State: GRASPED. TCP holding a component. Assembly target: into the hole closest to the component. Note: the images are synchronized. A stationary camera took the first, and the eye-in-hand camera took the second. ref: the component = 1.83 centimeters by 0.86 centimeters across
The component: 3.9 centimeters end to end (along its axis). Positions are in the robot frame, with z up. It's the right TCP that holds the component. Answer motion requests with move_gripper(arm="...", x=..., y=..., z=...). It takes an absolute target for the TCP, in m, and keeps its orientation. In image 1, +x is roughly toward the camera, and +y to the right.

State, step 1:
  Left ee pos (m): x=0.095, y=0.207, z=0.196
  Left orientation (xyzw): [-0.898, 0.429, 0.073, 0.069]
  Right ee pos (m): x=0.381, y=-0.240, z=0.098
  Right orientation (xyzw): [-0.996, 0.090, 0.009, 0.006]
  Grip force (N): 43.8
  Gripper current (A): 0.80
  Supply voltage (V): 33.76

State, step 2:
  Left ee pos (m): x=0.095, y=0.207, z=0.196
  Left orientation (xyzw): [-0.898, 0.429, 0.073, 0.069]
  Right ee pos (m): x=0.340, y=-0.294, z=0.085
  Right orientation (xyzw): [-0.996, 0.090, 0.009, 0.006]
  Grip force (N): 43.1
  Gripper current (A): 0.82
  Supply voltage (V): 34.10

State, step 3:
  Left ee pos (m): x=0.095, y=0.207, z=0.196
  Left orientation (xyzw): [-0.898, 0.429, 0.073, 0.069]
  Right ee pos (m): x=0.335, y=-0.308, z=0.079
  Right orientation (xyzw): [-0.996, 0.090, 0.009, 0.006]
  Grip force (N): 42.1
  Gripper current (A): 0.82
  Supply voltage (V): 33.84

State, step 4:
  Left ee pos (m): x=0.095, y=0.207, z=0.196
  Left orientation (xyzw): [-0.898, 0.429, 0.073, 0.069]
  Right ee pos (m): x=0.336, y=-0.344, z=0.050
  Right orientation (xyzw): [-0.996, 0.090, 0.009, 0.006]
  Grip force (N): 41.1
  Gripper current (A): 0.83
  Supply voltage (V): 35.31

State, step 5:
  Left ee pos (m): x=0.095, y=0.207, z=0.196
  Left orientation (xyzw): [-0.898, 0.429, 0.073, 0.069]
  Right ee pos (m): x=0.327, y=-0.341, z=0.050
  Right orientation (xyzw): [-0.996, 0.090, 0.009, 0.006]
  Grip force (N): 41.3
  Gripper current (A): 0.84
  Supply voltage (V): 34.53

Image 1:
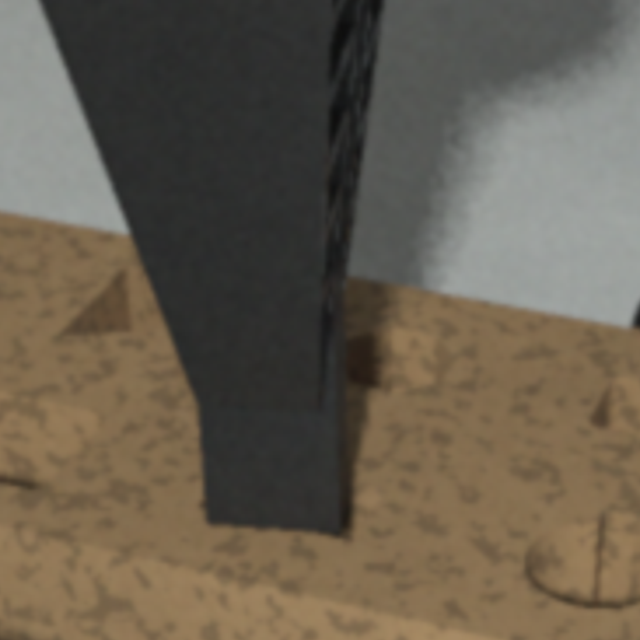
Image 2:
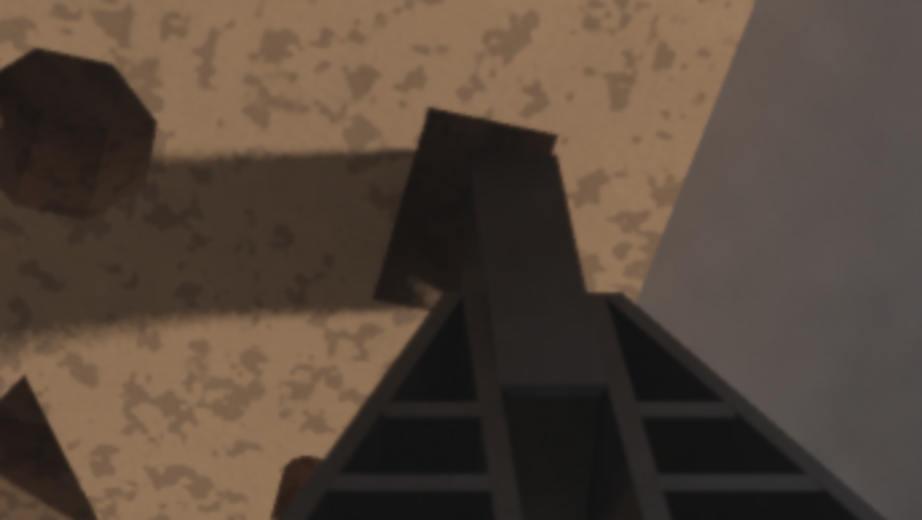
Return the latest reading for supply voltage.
34.53 V
